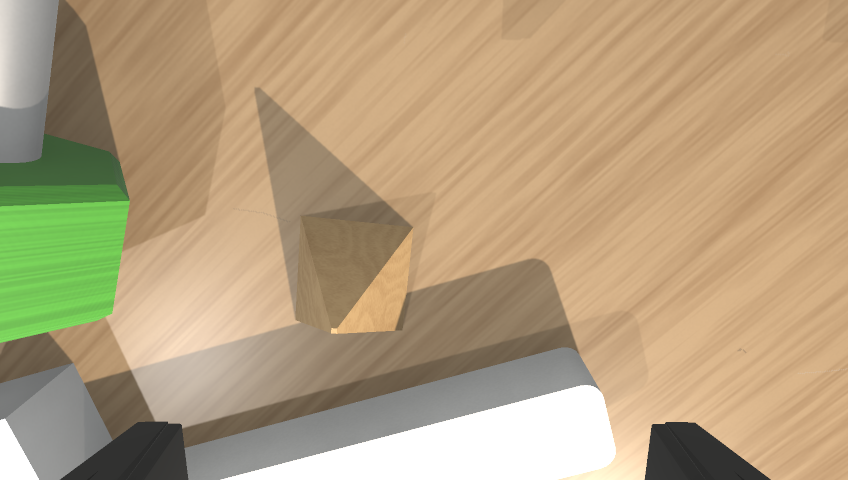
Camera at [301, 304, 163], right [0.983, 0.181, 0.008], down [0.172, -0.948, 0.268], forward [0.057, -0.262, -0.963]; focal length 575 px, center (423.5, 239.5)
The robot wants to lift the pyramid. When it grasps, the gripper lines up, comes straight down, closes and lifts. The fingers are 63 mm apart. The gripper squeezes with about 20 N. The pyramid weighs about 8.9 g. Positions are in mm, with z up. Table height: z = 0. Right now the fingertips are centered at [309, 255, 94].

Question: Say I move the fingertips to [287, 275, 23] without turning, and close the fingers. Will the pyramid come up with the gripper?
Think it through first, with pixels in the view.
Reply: Open fingertips: [213, 190] and [470, 191]
Their height above the table: 23 mm
Way in: clear.
Between the pads: nothing. They close 16 mm to the side of it.
Answer: No.

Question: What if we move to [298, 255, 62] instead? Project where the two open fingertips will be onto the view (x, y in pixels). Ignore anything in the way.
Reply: [193, 341] and [523, 342]

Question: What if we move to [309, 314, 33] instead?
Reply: [319, 39] and [615, 41]
